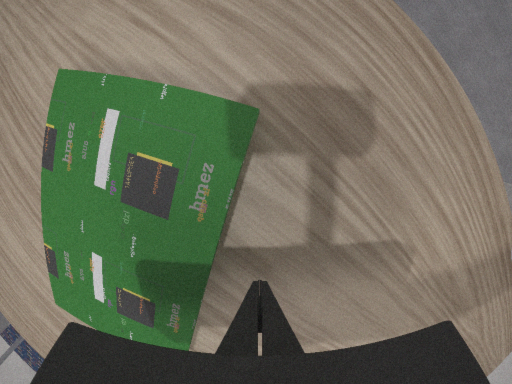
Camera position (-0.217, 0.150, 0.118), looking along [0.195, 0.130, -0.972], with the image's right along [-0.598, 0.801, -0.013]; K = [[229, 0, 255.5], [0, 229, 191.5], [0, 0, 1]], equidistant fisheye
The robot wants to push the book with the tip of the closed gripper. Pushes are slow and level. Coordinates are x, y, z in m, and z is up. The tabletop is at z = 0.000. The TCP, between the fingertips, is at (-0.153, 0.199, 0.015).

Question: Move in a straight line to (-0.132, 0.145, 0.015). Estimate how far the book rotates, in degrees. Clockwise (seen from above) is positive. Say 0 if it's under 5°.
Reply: 0

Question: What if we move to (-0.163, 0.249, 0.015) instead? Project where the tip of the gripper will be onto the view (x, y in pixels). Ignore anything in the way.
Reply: (334, 313)
